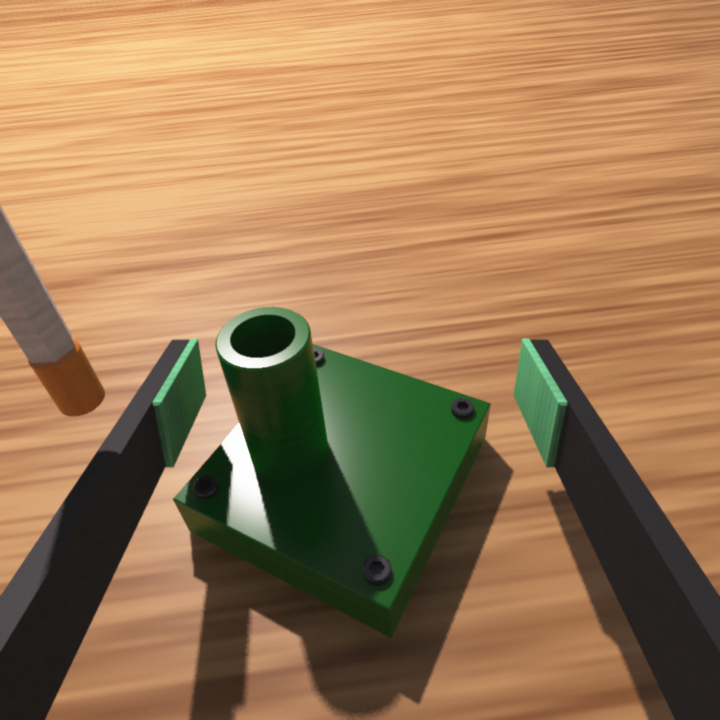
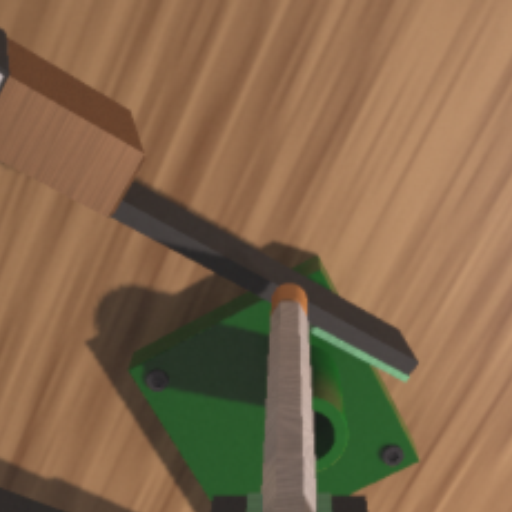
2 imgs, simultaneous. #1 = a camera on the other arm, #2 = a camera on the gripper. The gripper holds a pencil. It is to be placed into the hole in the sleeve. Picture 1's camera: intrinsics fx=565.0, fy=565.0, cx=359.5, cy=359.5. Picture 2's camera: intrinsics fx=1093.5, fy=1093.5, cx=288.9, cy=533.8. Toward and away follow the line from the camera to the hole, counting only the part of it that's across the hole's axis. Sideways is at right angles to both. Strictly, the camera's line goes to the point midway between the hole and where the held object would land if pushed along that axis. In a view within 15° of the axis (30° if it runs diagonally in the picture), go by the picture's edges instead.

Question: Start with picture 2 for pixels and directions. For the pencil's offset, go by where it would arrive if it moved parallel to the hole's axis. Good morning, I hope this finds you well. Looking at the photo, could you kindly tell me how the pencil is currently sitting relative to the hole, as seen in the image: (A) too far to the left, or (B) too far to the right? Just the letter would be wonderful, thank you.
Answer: A
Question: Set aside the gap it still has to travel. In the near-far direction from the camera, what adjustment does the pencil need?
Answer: Move it farther from the camera.
